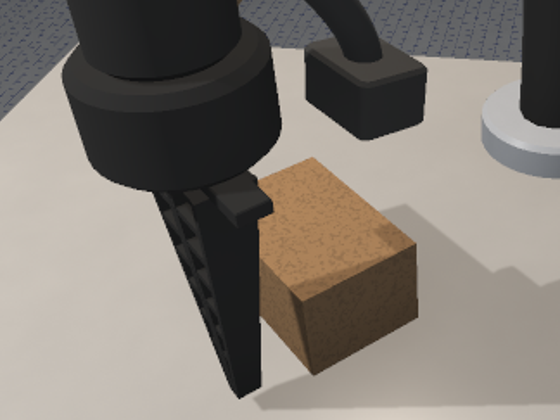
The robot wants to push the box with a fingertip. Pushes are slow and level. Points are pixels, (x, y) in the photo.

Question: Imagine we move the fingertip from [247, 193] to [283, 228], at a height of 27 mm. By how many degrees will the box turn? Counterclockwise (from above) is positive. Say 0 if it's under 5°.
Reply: 0
